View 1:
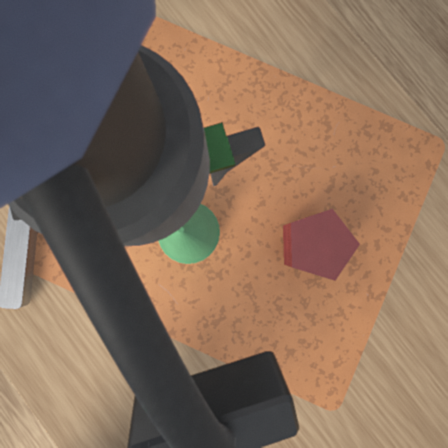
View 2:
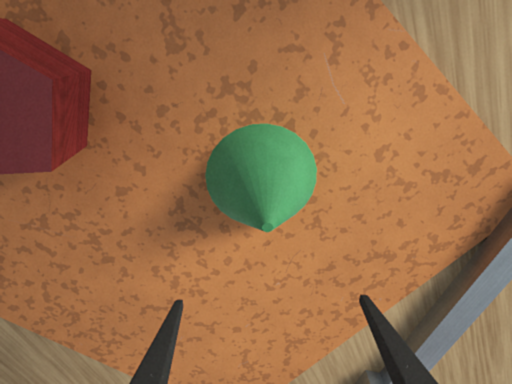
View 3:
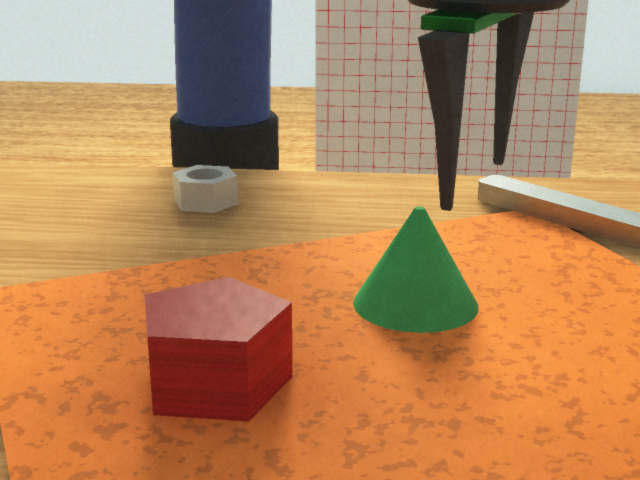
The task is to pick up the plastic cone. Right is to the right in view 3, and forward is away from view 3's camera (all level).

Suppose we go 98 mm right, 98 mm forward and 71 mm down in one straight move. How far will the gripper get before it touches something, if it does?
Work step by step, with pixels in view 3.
Path of the gripper's tip: (474, 185) to (604, 247)
Height above the table: 69 mm to -3 mm
After 121 mm, a finger hits the wrench at (598, 214).
Answer: About 121 mm
